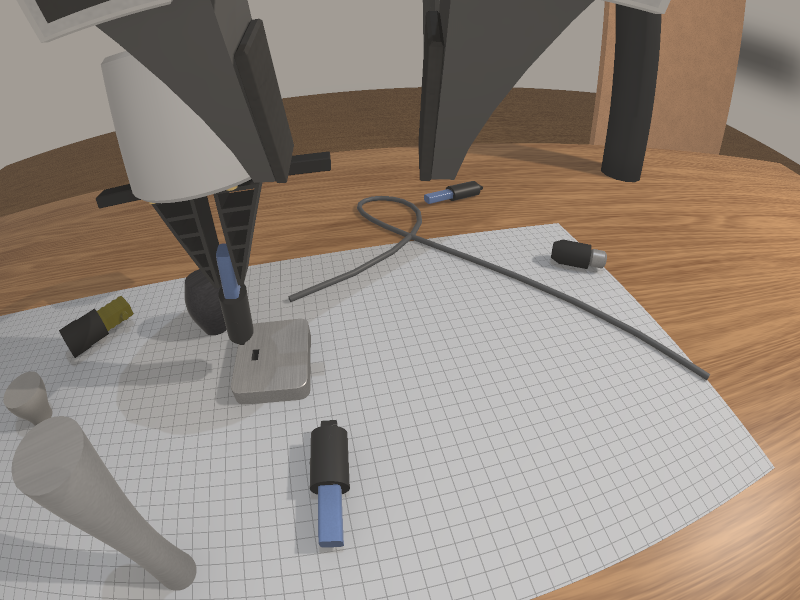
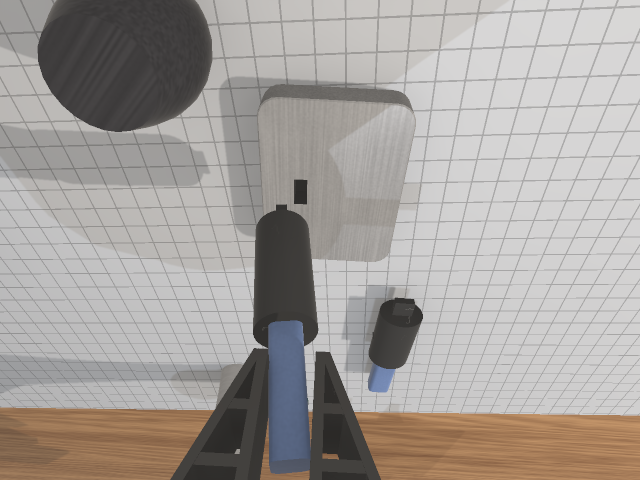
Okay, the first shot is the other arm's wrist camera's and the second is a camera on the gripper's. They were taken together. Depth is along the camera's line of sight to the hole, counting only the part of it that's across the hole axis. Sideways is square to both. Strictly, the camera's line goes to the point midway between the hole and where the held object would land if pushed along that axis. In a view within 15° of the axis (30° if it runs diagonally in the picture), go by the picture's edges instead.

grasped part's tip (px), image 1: (242, 340)
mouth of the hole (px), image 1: (255, 354)
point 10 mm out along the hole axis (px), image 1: (251, 342)
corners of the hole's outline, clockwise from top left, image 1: (252, 349), (259, 349), (257, 360), (251, 360)
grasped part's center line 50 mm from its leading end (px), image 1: (229, 275)
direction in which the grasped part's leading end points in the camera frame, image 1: [-0.12, 0.71, 0.70]
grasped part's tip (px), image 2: (281, 214)
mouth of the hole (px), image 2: (300, 192)
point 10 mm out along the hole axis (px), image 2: (298, 210)
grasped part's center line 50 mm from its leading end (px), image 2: (287, 380)
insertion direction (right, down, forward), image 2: [0.04, -0.65, 0.76]
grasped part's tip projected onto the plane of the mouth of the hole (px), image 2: (286, 190)
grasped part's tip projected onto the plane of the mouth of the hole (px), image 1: (248, 355)
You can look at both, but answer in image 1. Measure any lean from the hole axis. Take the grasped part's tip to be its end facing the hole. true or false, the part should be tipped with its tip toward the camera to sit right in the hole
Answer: true
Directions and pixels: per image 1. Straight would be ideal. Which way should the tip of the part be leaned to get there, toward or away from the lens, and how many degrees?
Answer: Toward the lens, 9.9°
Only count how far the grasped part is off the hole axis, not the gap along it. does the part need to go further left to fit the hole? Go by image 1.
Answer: no
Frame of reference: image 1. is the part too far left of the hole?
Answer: yes
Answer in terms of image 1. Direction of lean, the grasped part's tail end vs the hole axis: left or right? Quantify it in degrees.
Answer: right, 4.2°
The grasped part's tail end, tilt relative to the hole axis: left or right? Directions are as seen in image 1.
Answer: right
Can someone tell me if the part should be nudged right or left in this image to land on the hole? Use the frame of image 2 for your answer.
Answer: It should be nudged right.
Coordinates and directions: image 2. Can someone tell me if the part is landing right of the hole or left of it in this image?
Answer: It's landing left of it.
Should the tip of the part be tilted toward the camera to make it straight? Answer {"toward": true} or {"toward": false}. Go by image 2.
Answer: {"toward": false}
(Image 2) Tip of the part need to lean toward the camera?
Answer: No
